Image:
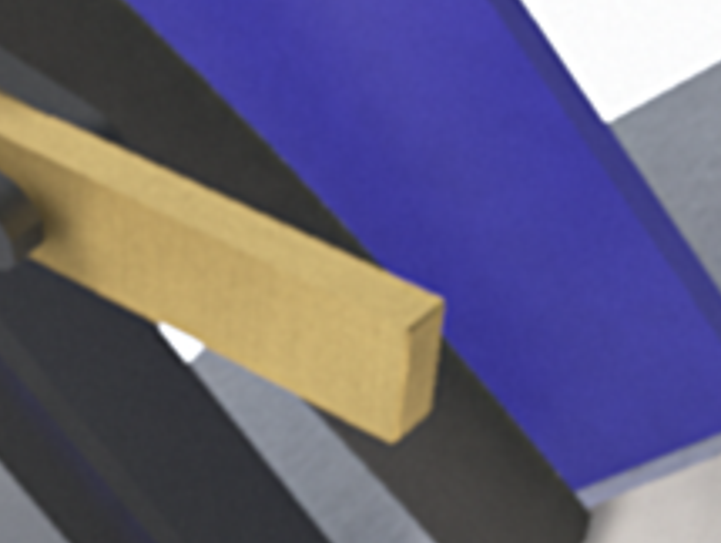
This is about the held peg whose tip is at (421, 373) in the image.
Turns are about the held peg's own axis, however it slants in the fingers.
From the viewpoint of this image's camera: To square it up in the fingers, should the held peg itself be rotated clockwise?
No
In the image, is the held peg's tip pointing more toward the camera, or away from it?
Toward
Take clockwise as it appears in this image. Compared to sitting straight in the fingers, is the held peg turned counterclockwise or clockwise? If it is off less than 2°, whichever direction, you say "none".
Clockwise
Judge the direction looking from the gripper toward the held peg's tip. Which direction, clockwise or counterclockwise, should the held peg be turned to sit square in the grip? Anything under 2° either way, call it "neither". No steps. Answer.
Clockwise
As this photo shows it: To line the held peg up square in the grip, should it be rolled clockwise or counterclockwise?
Counterclockwise
